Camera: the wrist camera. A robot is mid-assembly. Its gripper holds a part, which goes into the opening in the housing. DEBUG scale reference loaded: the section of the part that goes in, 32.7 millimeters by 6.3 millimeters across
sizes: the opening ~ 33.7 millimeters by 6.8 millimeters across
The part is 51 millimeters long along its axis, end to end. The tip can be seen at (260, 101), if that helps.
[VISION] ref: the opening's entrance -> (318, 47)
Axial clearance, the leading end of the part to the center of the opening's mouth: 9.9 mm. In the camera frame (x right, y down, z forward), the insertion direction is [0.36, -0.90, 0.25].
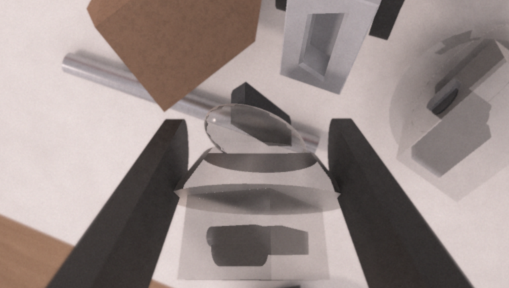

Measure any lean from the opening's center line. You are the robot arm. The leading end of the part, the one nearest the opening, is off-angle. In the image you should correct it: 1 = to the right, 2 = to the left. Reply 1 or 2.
1
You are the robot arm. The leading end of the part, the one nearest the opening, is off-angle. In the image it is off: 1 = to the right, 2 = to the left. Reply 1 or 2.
2
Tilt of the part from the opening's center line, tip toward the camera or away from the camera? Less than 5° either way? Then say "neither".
neither
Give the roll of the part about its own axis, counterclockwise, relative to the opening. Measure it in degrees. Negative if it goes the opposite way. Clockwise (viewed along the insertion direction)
25
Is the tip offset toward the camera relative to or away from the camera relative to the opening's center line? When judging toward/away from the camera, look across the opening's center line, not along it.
away
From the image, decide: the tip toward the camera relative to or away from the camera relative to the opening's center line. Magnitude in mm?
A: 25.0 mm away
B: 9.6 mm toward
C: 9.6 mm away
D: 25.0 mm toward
A
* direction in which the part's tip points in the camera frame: [0.01, -0.96, 0.27]
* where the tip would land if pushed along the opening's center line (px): (272, 73)
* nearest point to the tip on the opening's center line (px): (305, 82)
